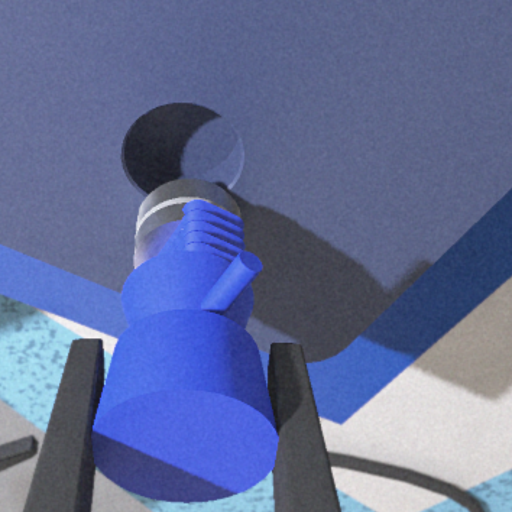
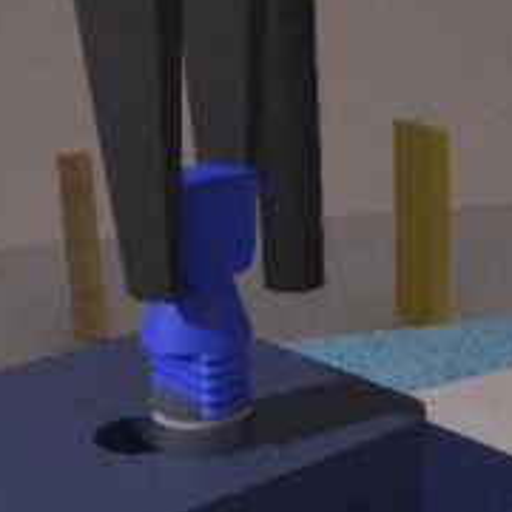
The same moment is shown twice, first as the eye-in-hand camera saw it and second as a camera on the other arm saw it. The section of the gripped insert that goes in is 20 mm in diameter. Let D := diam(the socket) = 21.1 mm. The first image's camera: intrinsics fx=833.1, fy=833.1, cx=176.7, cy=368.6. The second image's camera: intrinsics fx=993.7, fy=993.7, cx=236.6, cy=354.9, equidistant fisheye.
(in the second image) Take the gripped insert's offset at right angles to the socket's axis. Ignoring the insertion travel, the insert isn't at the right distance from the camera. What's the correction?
Move it farther from the camera.
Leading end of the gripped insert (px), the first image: [189, 219]
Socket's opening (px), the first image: [182, 158]
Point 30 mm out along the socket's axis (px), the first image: [178, 269]
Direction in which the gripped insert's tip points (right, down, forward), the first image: [0.02, -0.74, 0.67]
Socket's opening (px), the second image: [144, 432]
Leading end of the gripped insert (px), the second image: [203, 437]
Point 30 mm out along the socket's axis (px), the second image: [131, 297]
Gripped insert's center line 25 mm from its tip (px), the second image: [195, 323]
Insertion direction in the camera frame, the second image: [0.05, 0.94, 0.34]
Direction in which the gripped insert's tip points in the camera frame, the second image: [0.05, 0.94, 0.34]
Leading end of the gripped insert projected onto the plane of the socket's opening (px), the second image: [203, 438]
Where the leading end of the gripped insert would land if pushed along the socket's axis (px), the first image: [189, 219]
